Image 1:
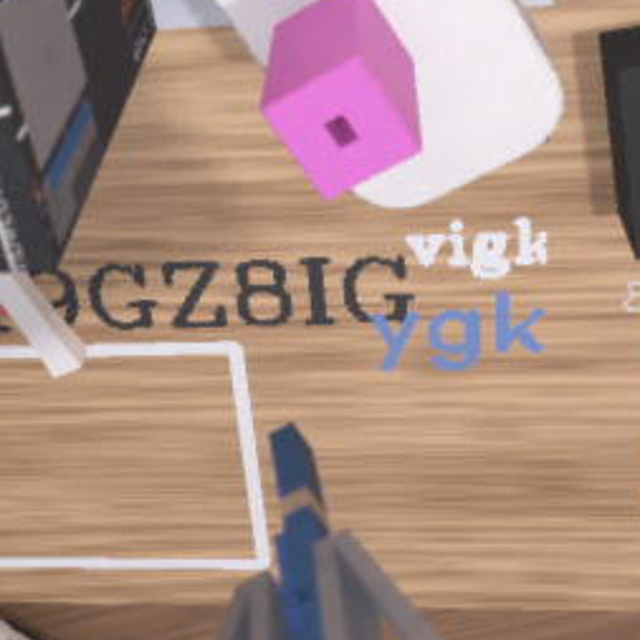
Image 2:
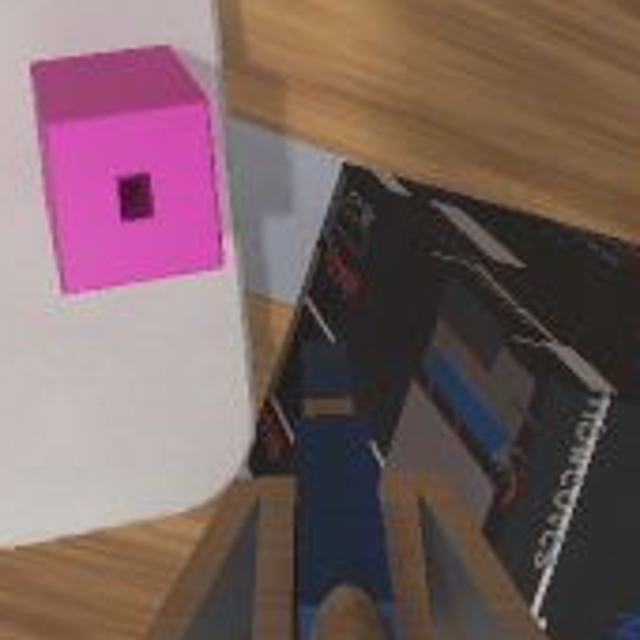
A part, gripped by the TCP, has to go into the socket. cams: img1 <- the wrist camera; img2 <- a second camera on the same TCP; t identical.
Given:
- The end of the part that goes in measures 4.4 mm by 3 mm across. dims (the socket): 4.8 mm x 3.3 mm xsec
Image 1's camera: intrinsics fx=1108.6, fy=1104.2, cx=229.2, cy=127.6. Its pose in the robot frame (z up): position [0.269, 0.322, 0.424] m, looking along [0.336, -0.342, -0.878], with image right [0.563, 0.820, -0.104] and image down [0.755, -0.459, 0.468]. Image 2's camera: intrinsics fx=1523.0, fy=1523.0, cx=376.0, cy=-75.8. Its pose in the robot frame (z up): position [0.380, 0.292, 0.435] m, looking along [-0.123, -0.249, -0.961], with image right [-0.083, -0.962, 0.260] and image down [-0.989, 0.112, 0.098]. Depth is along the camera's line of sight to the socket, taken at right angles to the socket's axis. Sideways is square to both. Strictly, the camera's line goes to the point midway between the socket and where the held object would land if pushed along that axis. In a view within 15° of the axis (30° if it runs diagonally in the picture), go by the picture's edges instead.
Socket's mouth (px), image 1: (341, 132)
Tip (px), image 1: (290, 440)
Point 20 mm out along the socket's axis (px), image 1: (338, 202)
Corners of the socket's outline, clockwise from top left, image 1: (322, 125), (342, 114), (359, 139), (340, 149)
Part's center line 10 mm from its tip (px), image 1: (303, 506)
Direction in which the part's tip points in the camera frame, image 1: [-0.07, -0.39, 0.92]
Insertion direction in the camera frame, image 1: [0.10, -0.47, 0.88]
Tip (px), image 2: (324, 371)
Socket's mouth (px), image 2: (135, 197)
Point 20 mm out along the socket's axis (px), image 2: (159, 256)
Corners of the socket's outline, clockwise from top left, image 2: (117, 177), (149, 172), (154, 216), (122, 221)
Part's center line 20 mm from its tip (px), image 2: (334, 508)
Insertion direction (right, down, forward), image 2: [-0.26, -0.10, 0.96]
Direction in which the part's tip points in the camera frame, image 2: [-0.06, -0.09, 0.99]
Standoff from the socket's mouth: 58 mm
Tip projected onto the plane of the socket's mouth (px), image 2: (199, 161)
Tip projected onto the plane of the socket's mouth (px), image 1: (311, 166)
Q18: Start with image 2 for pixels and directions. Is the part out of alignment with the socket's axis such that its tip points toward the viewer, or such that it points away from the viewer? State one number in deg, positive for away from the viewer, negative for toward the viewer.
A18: 5
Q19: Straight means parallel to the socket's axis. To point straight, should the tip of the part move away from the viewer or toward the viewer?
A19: toward
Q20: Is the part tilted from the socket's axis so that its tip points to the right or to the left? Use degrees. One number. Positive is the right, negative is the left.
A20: 10
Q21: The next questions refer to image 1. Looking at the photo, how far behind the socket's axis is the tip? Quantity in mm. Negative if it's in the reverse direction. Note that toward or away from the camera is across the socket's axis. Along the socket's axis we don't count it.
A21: 6
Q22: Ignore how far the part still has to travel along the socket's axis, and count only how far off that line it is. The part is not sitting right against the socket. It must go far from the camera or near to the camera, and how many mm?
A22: Near to the camera, by 6 mm.
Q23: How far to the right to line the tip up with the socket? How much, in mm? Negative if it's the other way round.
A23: 4
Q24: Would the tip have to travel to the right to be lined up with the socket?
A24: Yes
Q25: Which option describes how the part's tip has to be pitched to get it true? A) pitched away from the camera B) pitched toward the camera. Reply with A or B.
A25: B
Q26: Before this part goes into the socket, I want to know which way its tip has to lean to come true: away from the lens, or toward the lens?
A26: Toward the lens
